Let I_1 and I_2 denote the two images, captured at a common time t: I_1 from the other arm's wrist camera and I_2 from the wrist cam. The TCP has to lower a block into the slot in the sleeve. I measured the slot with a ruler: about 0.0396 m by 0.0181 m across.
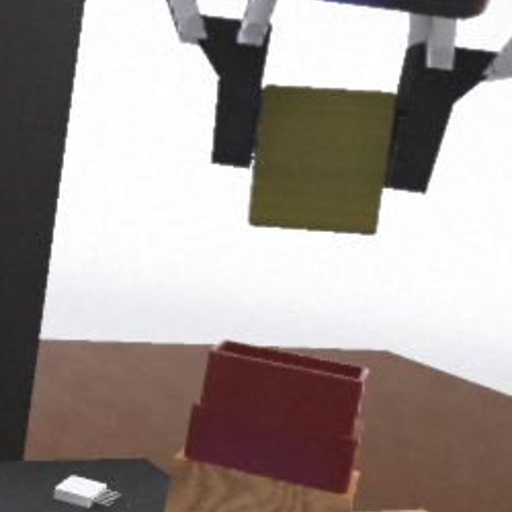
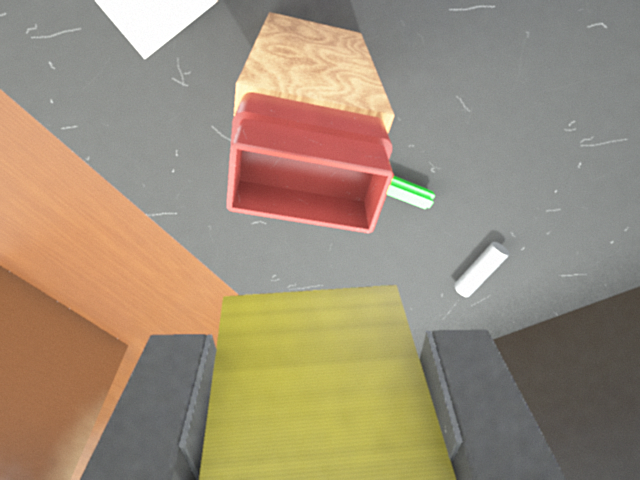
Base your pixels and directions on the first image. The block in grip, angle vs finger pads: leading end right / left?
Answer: Right

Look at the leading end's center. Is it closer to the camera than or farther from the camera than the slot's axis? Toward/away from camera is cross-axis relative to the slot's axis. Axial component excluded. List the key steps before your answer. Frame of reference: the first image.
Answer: The first image: leading end at [309, 230], slot at [289, 359]
The second image: leading end at [311, 308], slot at [307, 192]
Let g be the gap along the axis, d the offset away from the first image's camera, and s the offset to the right in the first image
s ≈ -1.6 mm
In the first image it looks 36.2 mm out along the axis: 0.98 g + 0.19 d = 36.2
In the second image it looks 24.2 mm out along the axis: 0.53 g + 0.84 d - 0.06 s = 24.2
Solving: g = 35.7 mm, d = 6.1 mm
=> Farther

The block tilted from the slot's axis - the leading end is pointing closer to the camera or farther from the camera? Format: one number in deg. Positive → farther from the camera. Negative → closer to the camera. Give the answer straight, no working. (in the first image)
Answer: -2

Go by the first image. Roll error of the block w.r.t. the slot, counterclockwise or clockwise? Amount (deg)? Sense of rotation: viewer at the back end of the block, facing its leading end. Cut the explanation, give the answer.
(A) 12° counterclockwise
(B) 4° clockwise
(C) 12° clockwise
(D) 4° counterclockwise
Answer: A

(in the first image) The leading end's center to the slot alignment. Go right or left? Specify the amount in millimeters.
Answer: 1.6 mm right

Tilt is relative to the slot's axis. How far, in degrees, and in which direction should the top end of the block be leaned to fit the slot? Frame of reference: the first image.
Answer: 4° to the right

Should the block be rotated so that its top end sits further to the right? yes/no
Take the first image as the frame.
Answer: yes

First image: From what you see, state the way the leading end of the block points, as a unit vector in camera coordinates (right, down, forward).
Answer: [-0.07, 0.97, 0.21]

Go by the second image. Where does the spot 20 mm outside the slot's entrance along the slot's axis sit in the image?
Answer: [307, 238]

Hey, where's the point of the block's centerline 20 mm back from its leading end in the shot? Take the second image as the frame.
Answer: [318, 398]

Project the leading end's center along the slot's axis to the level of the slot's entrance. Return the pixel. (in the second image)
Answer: [311, 211]

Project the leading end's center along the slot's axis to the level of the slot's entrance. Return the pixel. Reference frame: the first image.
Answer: [284, 354]

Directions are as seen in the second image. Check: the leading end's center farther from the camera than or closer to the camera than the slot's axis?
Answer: Farther

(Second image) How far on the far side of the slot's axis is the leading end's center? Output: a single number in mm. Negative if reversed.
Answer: 6.1

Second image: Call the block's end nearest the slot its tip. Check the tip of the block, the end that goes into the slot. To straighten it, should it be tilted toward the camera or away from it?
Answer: Away from it

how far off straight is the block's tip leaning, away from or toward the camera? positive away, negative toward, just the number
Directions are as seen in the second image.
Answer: -2°
